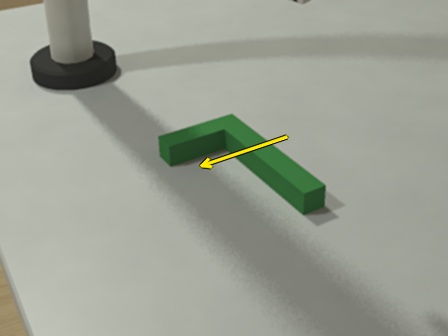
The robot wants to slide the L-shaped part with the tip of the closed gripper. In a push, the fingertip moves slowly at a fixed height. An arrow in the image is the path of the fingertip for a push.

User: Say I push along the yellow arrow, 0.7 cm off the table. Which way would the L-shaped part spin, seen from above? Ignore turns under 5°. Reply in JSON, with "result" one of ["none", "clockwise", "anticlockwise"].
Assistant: {"result": "anticlockwise"}
